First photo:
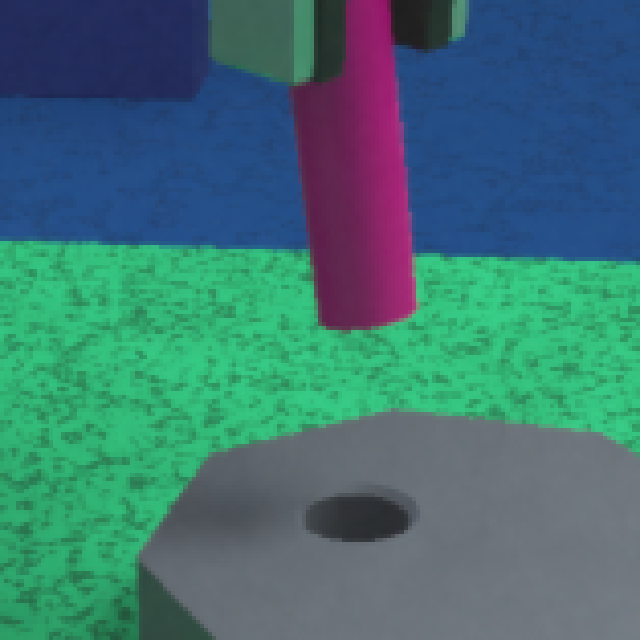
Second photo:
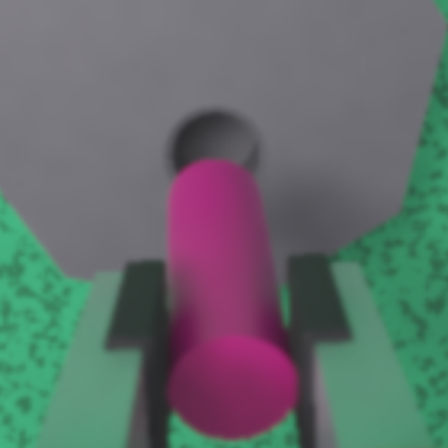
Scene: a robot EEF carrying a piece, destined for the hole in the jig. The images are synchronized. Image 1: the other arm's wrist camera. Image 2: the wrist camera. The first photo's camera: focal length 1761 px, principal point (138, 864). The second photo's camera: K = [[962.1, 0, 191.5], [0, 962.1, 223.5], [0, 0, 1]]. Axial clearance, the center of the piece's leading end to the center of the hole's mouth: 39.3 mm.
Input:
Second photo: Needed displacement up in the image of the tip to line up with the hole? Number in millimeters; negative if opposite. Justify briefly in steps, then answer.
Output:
Tip at (215, 201), hole at (215, 157)
Gap along the axis ≈ 39.3 mm
Pushed straight in, it lands at (215, 155)
Its miss has a component of 2.3 px up in the image
Scale that way ≈ 4.22 px/mm
Offset = 2.3 / 4.22 = 0.5 mm
Final answer: -0.5
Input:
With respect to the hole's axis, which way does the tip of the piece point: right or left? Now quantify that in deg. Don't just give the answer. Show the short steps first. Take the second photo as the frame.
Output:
Tip at (215, 201)
50 mm back along its center line: (229, 351)
If it were straight, that would be at (213, 298)
The difference has a component of 16.2 px right
At about 6.95 px/mm, that's 16.2 / 6.95 = 2.3 mm
Its rear end leans asin(2.3 / 50) = 3° that way, so its tip points left
Final answer: Left, 3°
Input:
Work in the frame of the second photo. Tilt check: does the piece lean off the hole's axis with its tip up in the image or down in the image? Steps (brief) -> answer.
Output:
Tip at (215, 201)
50 mm back along its center line: (229, 351)
If it were straight, that would be at (213, 298)
The difference has a component of 55.8 px down in the image
At about 6.42 px/mm, that's 55.8 / 6.42 = 8.7 mm
Its rear end leans asin(8.7 / 50) = 10° that way, so its tip points up in the image
Final answer: Up
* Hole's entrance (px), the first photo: (356, 511)
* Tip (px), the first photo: (367, 314)
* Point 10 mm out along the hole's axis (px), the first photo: (358, 464)
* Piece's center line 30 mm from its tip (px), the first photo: (348, 138)
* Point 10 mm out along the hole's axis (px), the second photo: (215, 167)
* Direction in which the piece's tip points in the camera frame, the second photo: [-0.02, -0.46, 0.89]
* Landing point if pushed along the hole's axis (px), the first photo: (358, 512)
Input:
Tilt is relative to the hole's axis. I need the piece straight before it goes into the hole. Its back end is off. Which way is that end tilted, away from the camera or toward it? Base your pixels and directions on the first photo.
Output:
Away from the camera.
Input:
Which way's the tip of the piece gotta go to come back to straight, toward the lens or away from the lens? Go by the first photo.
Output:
Away
